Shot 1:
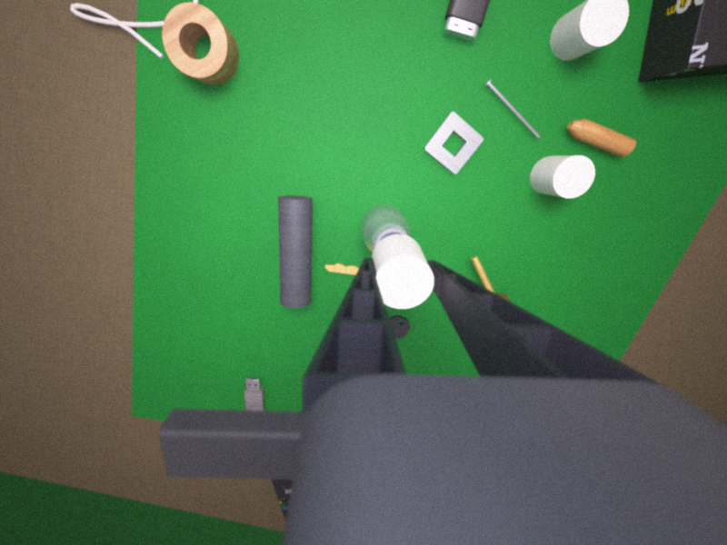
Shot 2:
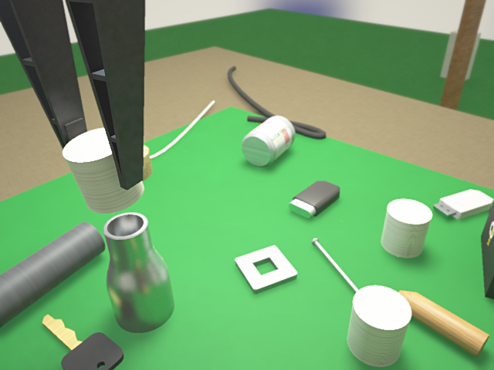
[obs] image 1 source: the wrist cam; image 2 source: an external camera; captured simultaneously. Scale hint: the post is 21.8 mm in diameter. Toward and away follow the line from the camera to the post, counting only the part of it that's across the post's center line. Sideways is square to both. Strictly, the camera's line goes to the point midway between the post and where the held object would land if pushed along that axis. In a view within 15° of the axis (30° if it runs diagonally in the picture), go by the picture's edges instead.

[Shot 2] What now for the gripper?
Tilt the held item's back end 7° to the right and 4° away from the viewer, pivoting on its leading end. Shift the held item 0.1 cm to the right. Then guide it straight on.
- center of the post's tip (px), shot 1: (393, 246)
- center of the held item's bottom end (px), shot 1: (396, 257)
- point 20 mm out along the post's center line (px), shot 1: (398, 256)
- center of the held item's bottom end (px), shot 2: (115, 194)
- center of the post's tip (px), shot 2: (125, 224)
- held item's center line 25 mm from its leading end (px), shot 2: (97, 150)
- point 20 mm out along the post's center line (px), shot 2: (117, 191)
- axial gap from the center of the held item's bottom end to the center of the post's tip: 1.9 cm
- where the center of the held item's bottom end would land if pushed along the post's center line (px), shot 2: (123, 226)
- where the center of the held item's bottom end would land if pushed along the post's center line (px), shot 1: (392, 248)
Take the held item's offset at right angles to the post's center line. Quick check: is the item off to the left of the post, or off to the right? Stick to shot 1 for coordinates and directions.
It's off to the left.
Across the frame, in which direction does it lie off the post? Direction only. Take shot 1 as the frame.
left
